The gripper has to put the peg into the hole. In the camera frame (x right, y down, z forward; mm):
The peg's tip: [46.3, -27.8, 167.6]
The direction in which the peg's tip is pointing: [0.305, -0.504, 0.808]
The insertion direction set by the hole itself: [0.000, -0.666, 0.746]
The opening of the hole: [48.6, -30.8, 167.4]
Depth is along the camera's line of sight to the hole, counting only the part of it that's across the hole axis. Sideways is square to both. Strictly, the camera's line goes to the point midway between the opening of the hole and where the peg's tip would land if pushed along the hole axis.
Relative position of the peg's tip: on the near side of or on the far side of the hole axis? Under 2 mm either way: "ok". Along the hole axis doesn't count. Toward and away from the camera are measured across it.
ok
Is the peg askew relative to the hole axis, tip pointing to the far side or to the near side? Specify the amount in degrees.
17 degrees to the far side
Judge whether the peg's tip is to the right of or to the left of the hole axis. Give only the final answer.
Left
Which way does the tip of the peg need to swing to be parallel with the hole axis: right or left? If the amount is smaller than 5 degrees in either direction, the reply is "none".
Left
